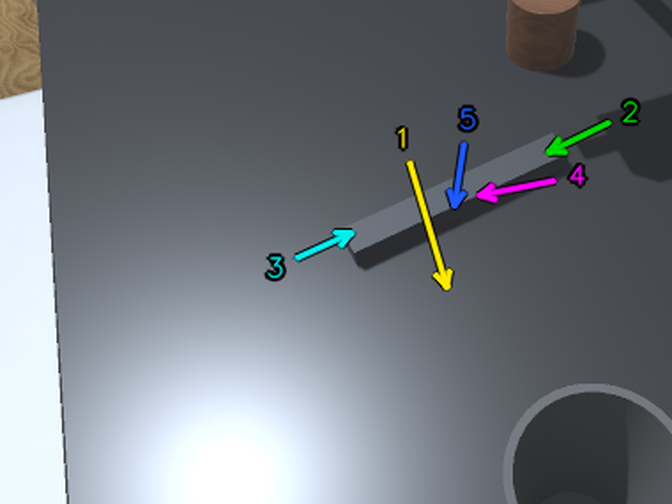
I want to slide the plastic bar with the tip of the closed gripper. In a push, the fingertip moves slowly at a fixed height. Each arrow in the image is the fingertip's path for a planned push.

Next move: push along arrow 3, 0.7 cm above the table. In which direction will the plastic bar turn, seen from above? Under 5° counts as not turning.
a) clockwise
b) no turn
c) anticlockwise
b
